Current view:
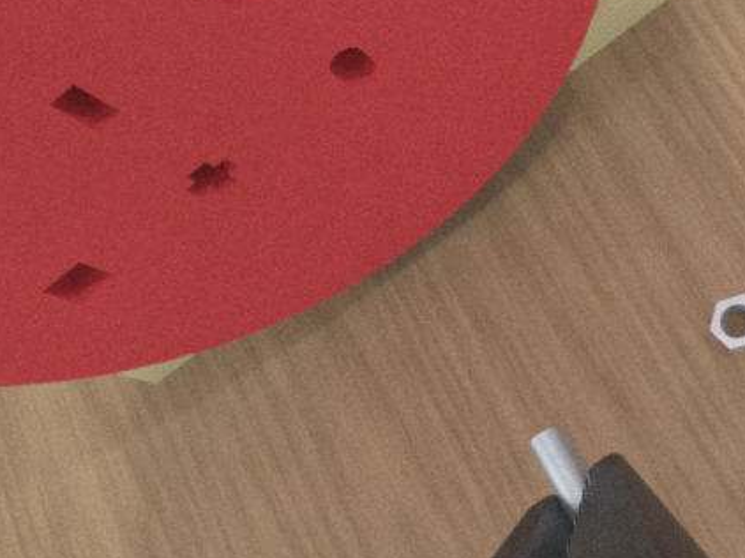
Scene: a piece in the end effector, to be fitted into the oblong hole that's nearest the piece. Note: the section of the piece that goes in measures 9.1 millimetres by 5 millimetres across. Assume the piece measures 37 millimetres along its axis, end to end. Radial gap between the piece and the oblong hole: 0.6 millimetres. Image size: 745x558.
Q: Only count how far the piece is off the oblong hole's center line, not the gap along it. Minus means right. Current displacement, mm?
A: 2.9 mm

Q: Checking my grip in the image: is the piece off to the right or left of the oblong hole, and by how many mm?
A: Left, 2.9 mm

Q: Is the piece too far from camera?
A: Yes
